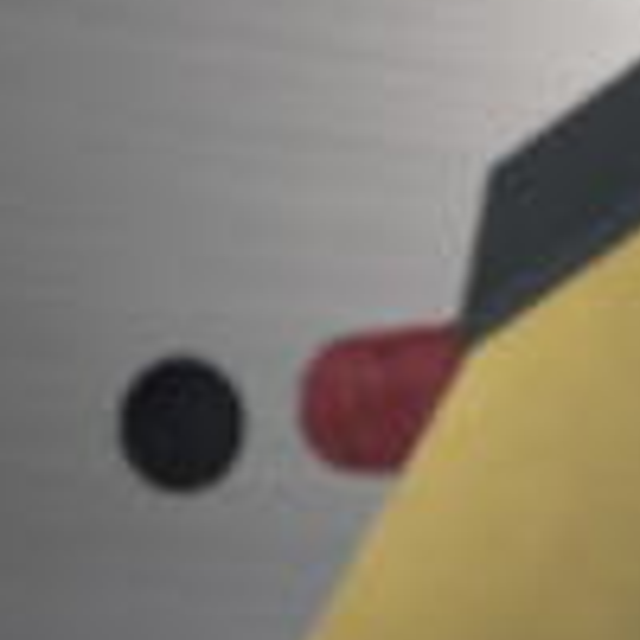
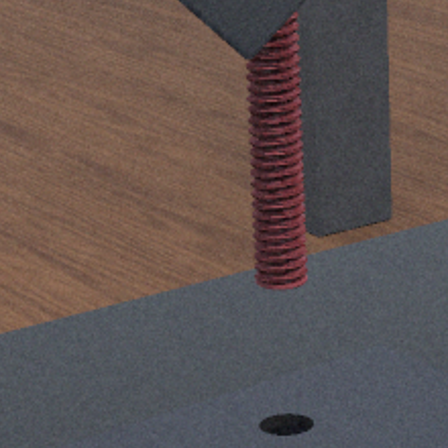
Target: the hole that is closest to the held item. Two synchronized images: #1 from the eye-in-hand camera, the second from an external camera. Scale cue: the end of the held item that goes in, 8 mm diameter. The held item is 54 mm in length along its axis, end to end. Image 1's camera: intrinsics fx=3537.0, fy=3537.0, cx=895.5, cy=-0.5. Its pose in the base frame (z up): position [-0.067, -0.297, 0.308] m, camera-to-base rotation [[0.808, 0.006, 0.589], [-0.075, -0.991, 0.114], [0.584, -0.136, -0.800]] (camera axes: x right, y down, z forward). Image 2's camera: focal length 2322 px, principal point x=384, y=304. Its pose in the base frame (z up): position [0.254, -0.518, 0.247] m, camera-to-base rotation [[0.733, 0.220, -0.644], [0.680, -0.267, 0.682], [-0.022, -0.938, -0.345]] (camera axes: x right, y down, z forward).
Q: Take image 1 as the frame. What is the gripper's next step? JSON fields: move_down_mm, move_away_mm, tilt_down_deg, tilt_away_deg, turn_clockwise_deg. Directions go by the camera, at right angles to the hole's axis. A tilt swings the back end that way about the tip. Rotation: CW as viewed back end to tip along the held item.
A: {"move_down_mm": 0.1, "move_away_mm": 0.0, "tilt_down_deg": 0, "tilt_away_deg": 0, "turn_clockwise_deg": 0}
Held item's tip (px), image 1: x=357, y=405
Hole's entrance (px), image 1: x=182, y=424
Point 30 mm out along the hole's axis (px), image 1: x=422, y=401
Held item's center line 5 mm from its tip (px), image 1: x=401, y=401
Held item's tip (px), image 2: x=281, y=281
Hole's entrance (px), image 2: x=286, y=424
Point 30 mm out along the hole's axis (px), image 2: x=278, y=234
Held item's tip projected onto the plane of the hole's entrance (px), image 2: x=287, y=424
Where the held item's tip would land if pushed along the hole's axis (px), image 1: x=182, y=422
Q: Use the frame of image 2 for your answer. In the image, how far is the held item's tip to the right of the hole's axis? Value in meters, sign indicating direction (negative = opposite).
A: +0.0001
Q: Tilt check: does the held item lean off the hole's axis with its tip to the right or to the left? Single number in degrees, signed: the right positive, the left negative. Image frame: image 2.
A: 0
